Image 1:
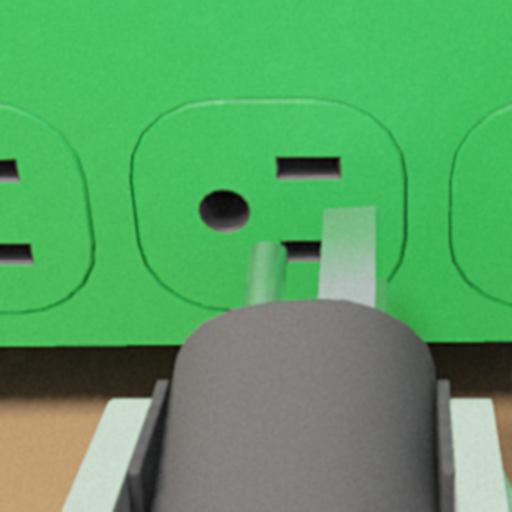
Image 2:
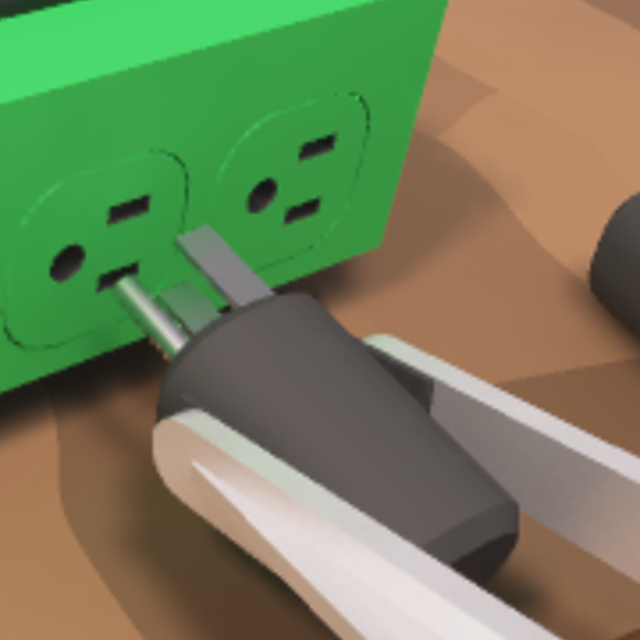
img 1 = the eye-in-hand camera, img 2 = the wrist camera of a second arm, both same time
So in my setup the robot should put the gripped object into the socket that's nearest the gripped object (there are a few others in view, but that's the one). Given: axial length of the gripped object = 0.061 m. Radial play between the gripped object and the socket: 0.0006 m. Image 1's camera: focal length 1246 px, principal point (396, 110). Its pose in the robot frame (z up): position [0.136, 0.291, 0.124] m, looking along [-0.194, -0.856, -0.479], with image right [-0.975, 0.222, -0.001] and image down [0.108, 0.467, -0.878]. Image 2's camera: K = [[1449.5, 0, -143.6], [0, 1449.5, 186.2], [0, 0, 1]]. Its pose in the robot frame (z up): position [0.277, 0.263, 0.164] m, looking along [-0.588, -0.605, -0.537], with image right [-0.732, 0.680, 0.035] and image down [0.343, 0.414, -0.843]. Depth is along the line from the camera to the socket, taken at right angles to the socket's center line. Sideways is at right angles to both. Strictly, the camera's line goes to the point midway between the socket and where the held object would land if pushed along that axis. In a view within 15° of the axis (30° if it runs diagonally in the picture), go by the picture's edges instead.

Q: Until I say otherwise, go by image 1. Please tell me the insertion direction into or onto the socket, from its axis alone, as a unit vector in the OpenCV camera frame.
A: [-0.01, -0.48, 0.88]
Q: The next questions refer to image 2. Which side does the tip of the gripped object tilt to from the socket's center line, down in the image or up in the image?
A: up
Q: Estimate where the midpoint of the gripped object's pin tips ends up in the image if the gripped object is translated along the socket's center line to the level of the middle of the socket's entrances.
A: (126, 250)
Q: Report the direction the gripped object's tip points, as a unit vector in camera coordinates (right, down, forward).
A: [-0.48, -0.63, 0.60]
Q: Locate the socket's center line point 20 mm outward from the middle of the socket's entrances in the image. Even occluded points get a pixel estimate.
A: (185, 323)
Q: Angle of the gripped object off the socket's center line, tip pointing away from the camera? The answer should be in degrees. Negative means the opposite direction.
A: -7
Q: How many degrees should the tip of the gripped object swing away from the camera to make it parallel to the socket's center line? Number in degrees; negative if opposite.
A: +7
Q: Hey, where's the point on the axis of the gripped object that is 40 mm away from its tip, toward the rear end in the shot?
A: (330, 467)
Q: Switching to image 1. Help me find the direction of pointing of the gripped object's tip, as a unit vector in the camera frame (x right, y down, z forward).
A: [0.00, -0.64, 0.77]
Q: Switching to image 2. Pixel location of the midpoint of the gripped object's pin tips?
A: (153, 271)
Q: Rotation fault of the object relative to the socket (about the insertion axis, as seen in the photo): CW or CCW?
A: CCW
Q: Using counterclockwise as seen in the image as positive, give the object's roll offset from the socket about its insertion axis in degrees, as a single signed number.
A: 5
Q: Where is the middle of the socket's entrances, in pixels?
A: (97, 252)
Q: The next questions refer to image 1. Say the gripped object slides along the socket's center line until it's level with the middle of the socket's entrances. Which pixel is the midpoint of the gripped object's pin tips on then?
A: (318, 220)
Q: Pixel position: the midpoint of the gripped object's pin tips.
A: (316, 249)
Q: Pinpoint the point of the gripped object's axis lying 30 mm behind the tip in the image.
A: (302, 454)
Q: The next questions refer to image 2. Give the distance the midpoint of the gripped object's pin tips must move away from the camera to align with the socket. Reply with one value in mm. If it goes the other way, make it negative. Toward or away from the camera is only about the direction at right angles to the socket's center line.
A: -5.5
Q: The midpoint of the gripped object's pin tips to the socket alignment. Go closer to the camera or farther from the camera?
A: closer
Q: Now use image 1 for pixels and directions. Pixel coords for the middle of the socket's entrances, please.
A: (270, 210)
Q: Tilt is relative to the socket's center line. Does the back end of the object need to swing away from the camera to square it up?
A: No
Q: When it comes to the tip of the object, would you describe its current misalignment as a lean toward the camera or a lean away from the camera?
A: Toward
